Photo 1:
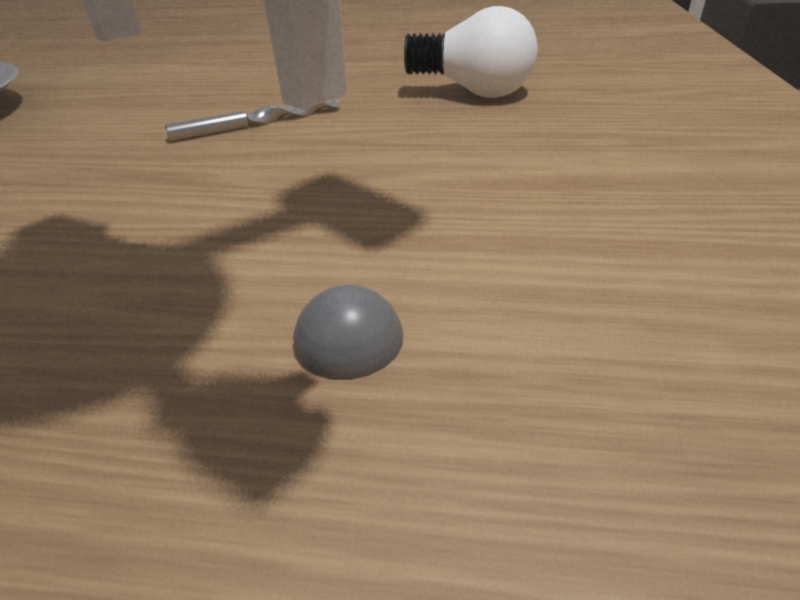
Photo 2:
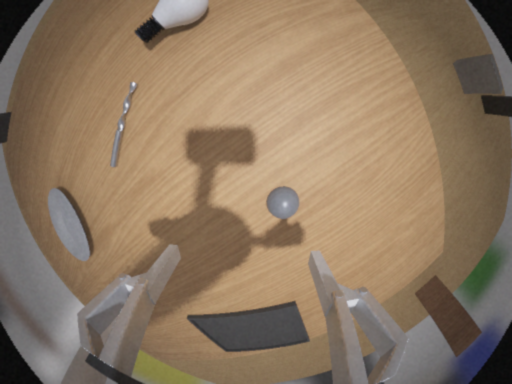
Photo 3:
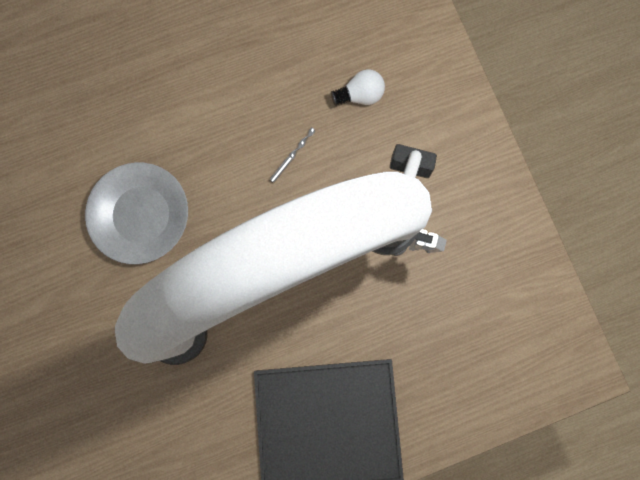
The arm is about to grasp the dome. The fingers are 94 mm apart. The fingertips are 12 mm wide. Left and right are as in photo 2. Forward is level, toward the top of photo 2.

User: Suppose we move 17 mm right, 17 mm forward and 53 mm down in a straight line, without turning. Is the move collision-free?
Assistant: Yes
